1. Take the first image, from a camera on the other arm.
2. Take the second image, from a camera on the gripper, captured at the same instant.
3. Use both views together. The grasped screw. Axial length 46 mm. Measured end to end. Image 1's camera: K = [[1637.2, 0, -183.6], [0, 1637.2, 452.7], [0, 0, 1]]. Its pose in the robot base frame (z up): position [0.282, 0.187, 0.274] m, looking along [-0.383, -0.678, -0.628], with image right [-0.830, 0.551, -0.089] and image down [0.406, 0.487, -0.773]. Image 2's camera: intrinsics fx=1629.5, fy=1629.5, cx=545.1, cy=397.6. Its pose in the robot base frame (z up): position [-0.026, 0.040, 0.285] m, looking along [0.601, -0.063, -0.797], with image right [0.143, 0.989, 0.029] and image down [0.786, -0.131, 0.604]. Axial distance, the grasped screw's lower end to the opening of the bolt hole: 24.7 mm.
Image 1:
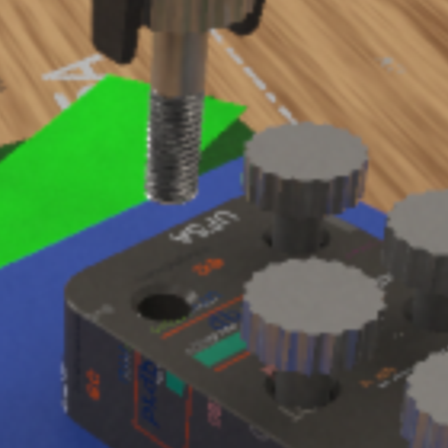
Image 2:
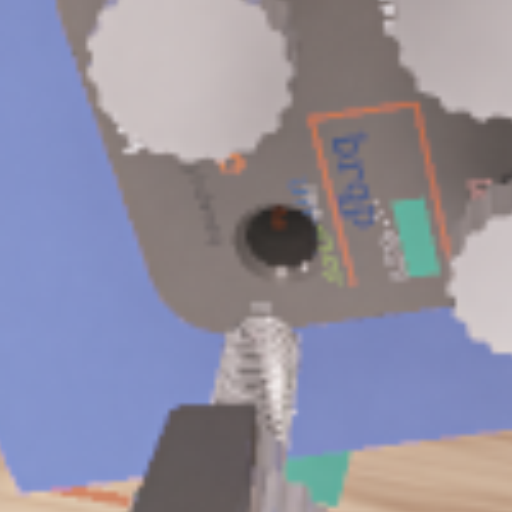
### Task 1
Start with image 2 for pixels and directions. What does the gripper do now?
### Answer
It's lined up and straight, so slide it straight in.
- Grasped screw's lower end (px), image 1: (170, 192)
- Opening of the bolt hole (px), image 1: (164, 302)
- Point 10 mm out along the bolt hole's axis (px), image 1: (167, 259)
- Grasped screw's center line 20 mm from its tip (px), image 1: (176, 96)
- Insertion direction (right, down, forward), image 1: [0.09, 0.77, 0.63]
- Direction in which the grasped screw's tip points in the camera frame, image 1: [0.08, 0.77, 0.64]
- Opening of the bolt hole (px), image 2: (282, 243)
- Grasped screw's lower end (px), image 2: (262, 345)
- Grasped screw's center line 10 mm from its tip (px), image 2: (255, 391)
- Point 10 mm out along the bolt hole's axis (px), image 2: (274, 282)
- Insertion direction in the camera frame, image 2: [-0.03, -0.60, 0.80]
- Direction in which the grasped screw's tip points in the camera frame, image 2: [-0.04, -0.60, 0.80]
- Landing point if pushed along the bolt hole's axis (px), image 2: (282, 243)
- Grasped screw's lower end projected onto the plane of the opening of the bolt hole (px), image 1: (164, 302)
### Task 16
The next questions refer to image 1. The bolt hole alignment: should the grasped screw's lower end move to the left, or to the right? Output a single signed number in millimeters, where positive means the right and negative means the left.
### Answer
0.0
